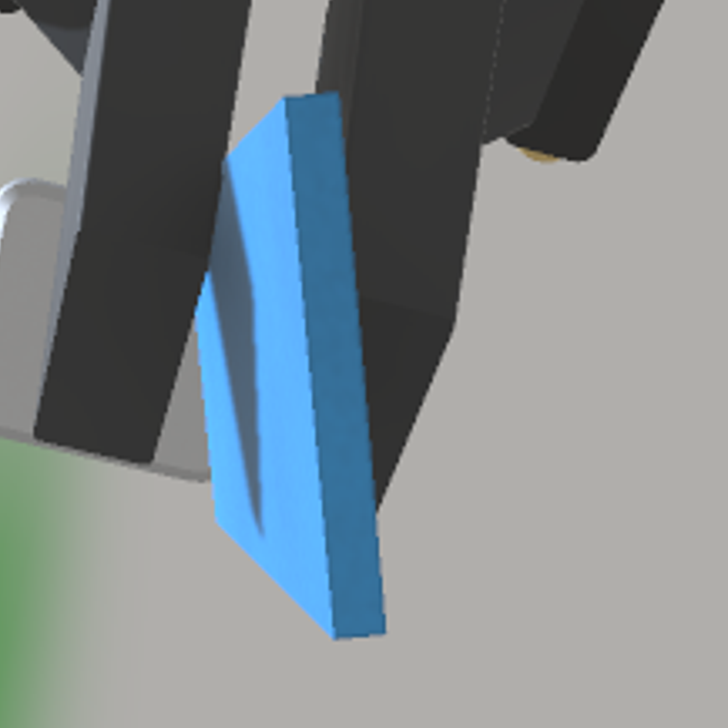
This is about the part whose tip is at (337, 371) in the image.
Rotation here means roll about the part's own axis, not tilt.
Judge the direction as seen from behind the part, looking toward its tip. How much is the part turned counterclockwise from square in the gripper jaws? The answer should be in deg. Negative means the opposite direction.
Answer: -18.7
